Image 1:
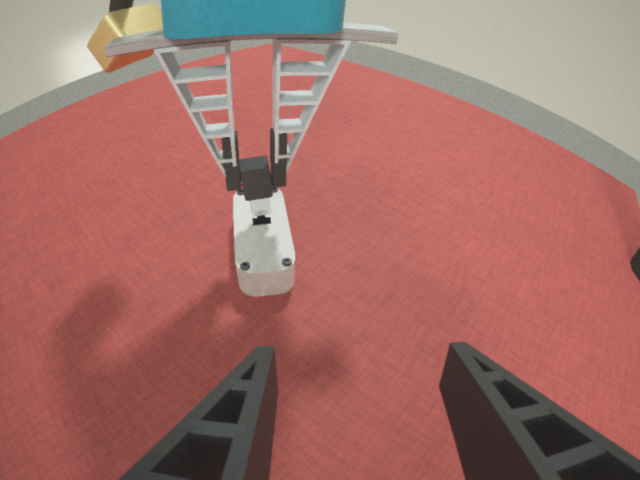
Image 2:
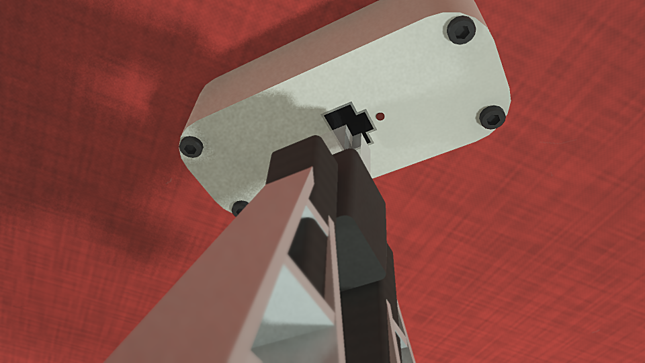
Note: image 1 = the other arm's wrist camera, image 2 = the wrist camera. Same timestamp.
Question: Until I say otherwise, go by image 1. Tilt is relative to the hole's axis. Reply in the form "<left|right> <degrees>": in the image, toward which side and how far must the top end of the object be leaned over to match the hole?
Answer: right 5

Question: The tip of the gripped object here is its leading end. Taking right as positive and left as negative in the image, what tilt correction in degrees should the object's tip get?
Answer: -5°

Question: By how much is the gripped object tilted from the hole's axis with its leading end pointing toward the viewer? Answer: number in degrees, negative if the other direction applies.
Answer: 0

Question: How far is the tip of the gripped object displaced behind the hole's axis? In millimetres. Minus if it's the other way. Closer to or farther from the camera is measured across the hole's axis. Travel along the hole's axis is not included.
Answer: -1

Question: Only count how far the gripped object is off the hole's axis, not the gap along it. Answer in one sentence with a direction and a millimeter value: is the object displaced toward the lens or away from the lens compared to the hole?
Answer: It is displaced 1 mm toward the lens.
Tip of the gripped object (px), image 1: (261, 212)
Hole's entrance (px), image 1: (261, 220)
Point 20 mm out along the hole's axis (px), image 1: (260, 195)
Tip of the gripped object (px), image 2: (344, 149)
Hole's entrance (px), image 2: (347, 129)
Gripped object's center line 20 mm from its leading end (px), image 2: (339, 202)
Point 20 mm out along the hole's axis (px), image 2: (347, 181)
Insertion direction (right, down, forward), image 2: [0.04, -0.64, 0.77]
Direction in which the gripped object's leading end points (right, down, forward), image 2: [0.08, -0.58, 0.81]
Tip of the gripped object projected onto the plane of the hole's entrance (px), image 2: (344, 130)
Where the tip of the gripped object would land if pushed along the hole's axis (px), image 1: (261, 221)
